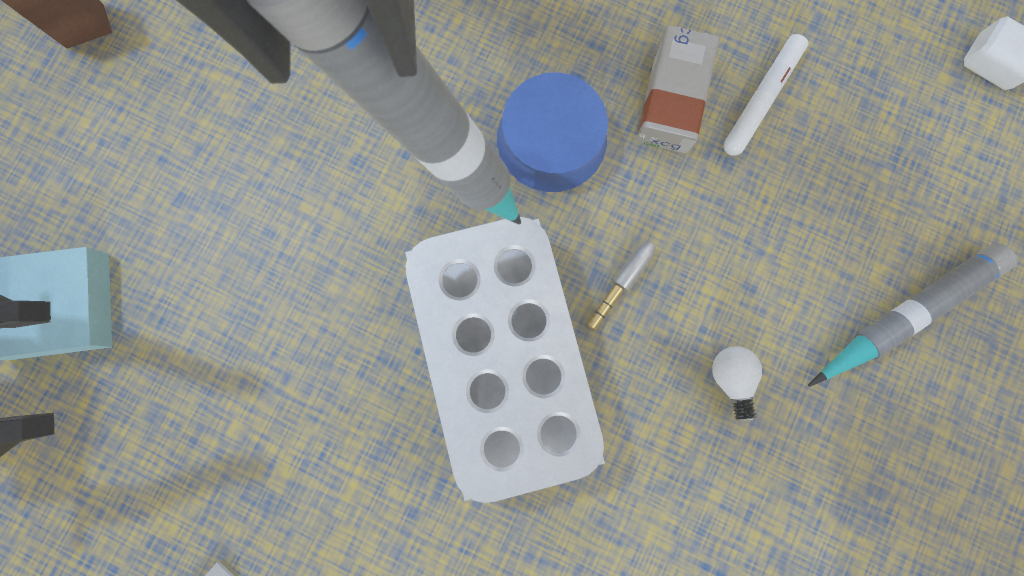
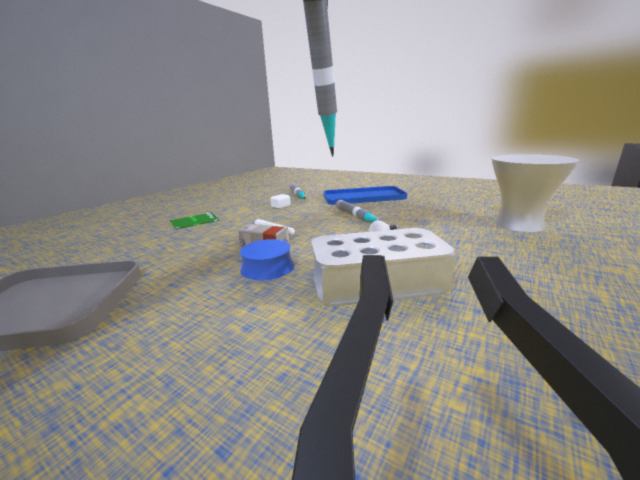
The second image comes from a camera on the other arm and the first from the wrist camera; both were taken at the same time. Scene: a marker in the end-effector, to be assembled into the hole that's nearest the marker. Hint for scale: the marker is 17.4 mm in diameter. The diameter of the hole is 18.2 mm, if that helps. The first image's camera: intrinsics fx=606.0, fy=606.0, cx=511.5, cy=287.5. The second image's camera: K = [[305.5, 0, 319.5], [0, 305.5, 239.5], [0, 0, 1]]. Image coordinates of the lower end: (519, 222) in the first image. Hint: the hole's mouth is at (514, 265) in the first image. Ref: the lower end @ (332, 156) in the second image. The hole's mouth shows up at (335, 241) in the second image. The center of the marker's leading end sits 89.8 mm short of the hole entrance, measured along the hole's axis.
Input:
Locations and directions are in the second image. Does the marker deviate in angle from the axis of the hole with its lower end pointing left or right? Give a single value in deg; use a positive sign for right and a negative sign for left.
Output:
5
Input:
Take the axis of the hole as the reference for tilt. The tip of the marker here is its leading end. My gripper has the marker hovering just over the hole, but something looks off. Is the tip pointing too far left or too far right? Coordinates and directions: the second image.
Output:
Too far right.
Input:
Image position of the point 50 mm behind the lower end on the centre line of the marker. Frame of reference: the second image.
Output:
(326, 102)
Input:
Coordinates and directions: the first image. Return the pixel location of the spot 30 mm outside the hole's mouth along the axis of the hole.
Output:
(515, 254)
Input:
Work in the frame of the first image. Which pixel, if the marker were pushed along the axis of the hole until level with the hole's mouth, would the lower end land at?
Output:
(516, 265)
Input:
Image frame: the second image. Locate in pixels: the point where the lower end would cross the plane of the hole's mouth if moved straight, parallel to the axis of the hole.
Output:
(334, 241)
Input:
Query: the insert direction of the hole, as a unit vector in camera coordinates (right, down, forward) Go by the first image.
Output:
[0.00, 0.14, 0.99]
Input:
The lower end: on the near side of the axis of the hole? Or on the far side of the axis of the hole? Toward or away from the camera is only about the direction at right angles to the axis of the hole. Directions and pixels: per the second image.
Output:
far side
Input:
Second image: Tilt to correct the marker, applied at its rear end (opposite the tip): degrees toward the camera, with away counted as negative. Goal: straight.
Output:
-16°
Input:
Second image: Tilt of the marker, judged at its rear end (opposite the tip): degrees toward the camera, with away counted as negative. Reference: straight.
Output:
16°
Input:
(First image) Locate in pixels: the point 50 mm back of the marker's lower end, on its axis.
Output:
(473, 171)
